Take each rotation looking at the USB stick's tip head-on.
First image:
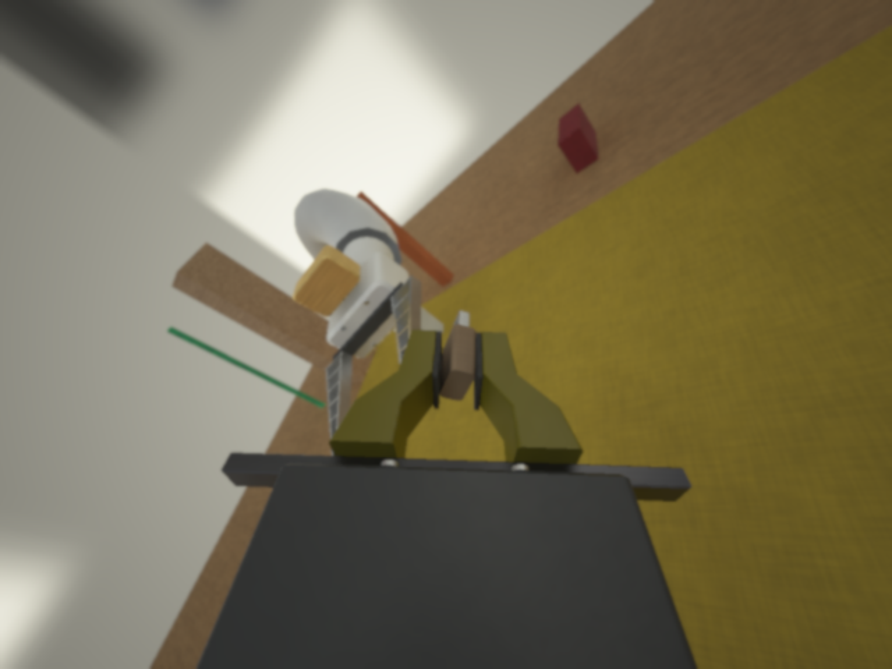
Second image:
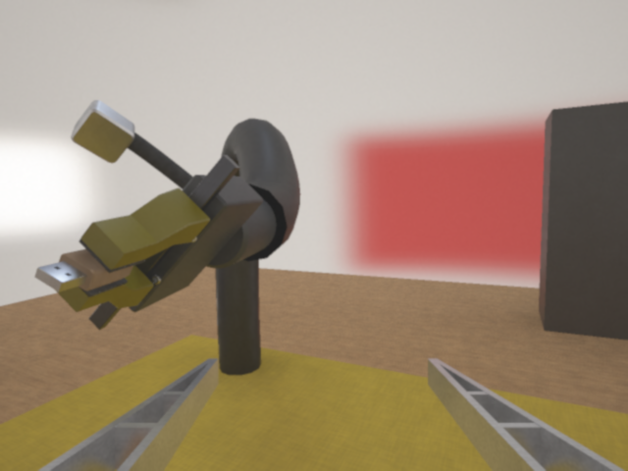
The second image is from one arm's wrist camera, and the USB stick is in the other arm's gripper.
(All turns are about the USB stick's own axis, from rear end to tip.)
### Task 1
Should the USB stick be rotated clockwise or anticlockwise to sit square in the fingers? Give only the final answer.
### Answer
Clockwise
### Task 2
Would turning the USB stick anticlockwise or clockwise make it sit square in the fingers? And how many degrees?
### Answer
17° clockwise
